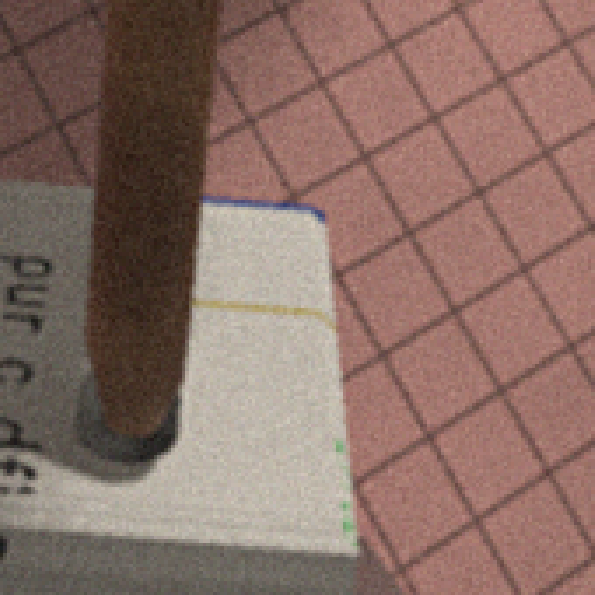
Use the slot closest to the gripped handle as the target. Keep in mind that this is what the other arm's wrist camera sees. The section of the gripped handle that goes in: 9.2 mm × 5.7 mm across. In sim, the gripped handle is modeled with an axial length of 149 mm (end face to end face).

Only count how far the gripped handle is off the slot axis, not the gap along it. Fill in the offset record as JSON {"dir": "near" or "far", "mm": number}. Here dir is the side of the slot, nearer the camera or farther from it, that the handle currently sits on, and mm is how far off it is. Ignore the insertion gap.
{"dir": "near", "mm": 3.1}
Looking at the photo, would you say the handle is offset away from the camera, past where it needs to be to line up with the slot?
No
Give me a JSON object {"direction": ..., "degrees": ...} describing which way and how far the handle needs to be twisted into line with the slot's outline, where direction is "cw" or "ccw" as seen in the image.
{"direction": "cw", "degrees": 13}
